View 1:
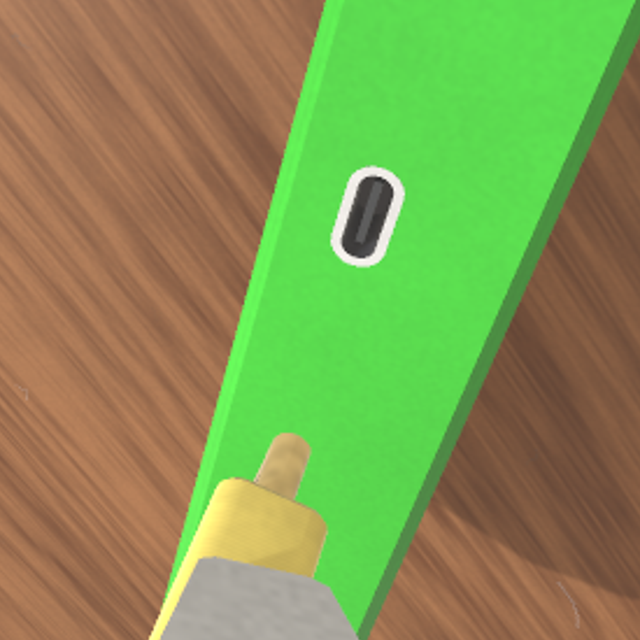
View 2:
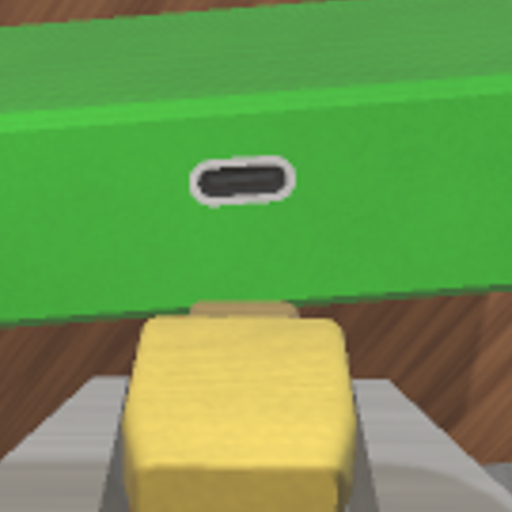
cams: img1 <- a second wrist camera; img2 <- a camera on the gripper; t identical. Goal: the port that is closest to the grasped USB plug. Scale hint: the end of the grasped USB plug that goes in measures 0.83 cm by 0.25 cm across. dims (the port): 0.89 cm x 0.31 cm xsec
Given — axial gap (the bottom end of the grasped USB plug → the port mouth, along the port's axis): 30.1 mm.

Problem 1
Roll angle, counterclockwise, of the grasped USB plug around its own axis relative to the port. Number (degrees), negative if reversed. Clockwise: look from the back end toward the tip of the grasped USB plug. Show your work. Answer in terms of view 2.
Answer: Across its tip, its midline runs from [189, 314] to [298, 316]
Matched to the port, that would run from [189, 319] to [298, 311]
So it's rolled about 5° clockwise
Final answer: -5
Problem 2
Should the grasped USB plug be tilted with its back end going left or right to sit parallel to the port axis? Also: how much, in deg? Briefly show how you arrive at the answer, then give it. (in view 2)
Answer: Tip at [243, 315]
20 mm back along its center line: [238, 460]
If it were straight, that would be at [238, 462]
The difference has a component of 0.2 px right
At about 16.97 px/mm, that's 0.2 / 16.97 = 0.0 mm
Its back end leans asin(0.0 / 20) = 0° that way
Final answer: 0 deg
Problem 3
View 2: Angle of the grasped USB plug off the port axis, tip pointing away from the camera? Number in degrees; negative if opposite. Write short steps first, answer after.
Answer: If it were straight, the grasped USB plug would be seen about 26° from end-on
It's seen about 25° from end-on
Its back end leans 26 - 25 = 1° closer to the camera, so its tip points farther from the camera
Final answer: 1
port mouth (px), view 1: [366, 217]
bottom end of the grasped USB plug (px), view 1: [278, 473]
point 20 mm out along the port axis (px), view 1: [309, 373]
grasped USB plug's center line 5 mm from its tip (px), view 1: [256, 532]
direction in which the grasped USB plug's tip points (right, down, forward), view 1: [0.26, -0.52, 0.81]
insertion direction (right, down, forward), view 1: [0.26, -0.52, 0.81]
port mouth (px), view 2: [242, 180]
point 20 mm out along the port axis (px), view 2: [238, 258]
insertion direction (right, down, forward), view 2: [0.01, -0.30, 0.95]
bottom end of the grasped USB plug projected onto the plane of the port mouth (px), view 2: [248, 184]
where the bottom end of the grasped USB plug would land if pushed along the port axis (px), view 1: [373, 214]
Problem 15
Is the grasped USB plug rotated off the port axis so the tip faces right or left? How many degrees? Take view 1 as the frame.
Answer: 0 deg
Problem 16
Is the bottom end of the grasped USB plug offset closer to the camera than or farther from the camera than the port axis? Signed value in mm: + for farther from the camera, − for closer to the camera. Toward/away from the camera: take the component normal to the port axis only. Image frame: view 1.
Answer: -0.6
